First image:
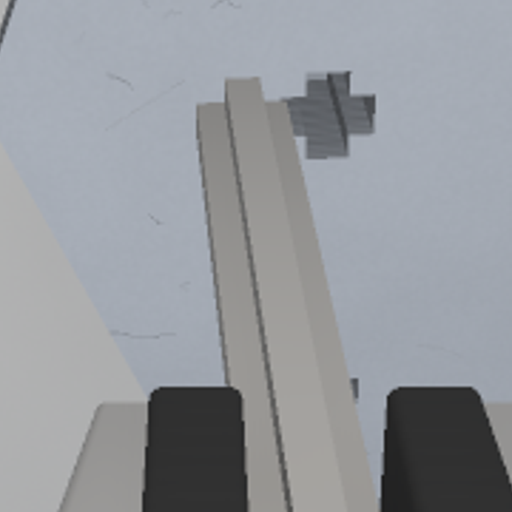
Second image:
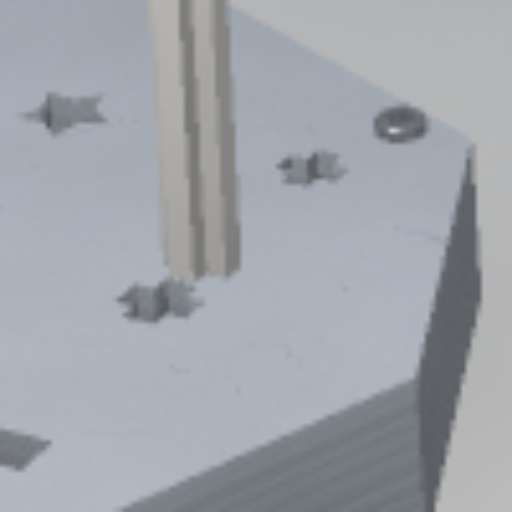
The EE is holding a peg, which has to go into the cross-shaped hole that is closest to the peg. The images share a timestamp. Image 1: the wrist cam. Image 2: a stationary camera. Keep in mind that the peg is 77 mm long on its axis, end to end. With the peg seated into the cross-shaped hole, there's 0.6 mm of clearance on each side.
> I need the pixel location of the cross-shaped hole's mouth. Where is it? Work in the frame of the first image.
x=327, y=116

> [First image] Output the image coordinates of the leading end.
x=241, y=116

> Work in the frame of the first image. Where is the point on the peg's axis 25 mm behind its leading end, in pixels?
x=265, y=261

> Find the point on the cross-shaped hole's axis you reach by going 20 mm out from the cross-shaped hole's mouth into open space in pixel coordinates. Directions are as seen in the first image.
x=350, y=202

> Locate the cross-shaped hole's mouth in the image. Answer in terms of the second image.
x=160, y=301

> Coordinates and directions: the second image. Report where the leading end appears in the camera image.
x=202, y=266

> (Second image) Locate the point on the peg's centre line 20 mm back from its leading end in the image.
x=194, y=114

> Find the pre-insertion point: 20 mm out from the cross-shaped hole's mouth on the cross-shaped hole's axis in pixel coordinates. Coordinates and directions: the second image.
x=147, y=159

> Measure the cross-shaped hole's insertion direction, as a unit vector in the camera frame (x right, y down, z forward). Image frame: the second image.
[0.10, 0.89, 0.45]

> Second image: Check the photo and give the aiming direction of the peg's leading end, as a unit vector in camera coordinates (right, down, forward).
[0.07, 0.93, 0.37]

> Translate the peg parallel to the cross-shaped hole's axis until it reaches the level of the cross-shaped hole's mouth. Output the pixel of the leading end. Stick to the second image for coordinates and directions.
x=208, y=337

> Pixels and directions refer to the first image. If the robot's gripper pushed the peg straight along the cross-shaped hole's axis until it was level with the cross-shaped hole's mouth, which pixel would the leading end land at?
x=235, y=78

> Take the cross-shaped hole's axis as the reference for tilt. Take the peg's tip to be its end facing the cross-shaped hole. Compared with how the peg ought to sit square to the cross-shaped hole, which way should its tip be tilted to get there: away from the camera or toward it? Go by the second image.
Away from the camera

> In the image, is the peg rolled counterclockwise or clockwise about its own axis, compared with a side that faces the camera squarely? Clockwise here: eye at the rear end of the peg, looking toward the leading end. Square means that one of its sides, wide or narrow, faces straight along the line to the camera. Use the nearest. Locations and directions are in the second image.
clockwise

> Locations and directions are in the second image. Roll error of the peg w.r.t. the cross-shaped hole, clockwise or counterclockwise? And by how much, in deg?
1° clockwise

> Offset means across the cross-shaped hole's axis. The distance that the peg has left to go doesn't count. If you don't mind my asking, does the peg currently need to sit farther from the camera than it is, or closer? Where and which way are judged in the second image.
farther

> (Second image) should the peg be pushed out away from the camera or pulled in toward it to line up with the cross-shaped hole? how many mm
pushed out away from the camera, 10 mm

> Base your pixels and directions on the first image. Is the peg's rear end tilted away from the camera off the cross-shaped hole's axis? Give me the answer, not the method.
yes
